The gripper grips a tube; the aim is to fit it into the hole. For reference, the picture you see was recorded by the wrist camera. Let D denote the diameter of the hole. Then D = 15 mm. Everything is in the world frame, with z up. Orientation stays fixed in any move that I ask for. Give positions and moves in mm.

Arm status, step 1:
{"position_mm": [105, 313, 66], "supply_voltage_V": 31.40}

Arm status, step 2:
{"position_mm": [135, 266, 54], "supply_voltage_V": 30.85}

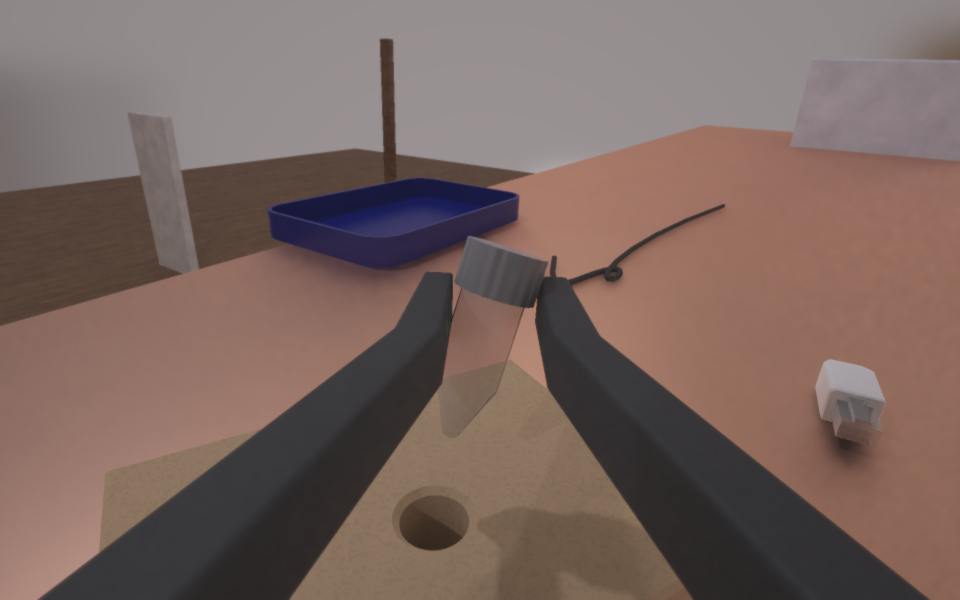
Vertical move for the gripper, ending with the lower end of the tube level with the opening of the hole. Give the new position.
[135, 266, 36]
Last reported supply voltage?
30.85 V
